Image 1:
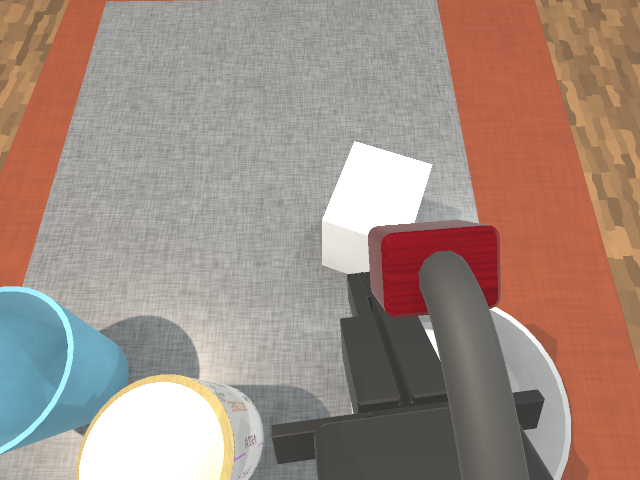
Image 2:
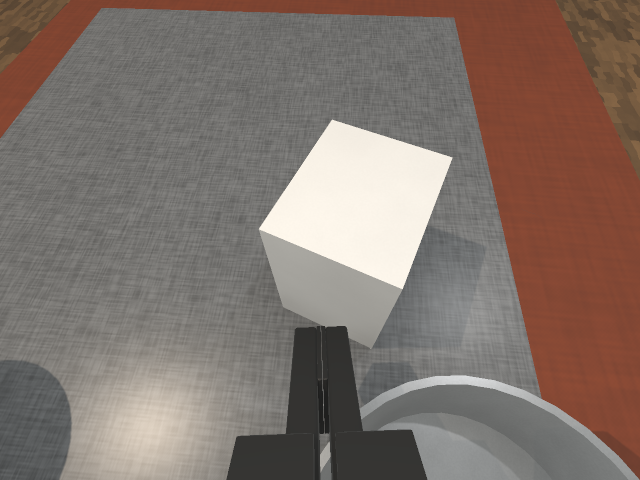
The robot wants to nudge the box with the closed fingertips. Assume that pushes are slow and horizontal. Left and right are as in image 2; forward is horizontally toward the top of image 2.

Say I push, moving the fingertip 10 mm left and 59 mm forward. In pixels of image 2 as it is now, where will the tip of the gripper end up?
(301, 221)

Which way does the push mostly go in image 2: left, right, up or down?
up

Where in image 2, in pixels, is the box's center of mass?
(353, 244)

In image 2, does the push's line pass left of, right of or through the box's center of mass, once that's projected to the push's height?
Left of it

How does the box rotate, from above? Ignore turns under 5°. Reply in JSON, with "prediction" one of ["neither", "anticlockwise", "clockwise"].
{"prediction": "clockwise"}

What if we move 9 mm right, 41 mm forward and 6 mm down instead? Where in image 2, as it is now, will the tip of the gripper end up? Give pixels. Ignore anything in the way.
(340, 262)

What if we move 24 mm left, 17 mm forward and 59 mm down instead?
(280, 343)
